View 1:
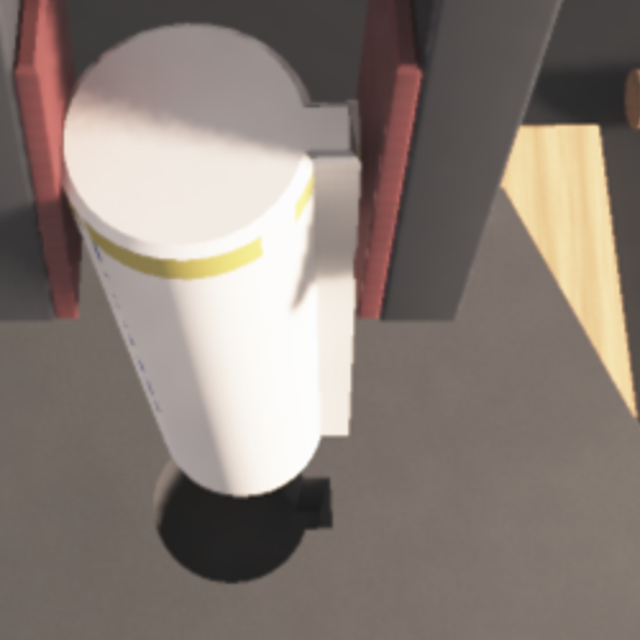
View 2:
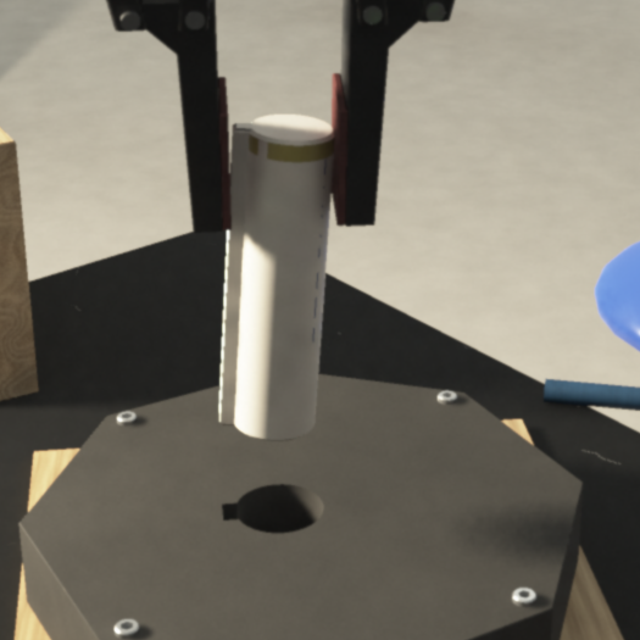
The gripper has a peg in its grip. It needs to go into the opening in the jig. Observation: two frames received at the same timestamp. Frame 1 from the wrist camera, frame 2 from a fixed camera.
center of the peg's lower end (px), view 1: (242, 419)
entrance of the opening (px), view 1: (231, 505)
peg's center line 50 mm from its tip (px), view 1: (216, 290)
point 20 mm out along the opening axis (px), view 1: (232, 474)
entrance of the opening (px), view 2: (279, 508)
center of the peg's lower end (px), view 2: (273, 422)
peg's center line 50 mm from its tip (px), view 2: (283, 258)
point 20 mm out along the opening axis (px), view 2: (278, 448)
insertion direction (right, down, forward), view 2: [0.01, 0.92, 0.39]
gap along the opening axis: 31.7 mm
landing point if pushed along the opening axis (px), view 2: (276, 518)
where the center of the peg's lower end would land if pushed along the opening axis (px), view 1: (238, 475)
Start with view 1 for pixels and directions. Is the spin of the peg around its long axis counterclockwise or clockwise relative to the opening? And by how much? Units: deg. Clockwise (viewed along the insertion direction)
clockwise, 2°
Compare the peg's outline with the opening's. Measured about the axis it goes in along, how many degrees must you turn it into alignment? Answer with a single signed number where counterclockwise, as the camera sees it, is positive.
+2 degrees
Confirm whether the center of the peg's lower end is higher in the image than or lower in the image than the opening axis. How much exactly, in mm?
higher, 5.1 mm
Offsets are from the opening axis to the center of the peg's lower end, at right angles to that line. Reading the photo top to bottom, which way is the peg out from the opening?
Toward the top
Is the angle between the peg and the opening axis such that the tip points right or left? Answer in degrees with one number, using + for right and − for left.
4
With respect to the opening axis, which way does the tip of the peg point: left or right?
right
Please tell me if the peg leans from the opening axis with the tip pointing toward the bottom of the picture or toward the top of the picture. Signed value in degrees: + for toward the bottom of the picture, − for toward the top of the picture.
0
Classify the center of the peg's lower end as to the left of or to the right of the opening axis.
right
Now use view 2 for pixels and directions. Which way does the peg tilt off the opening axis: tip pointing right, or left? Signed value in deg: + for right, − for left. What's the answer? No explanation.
-4
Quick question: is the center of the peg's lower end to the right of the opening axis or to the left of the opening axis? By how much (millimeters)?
left, 1.0 mm
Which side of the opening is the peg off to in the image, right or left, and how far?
Left, 1.0 mm
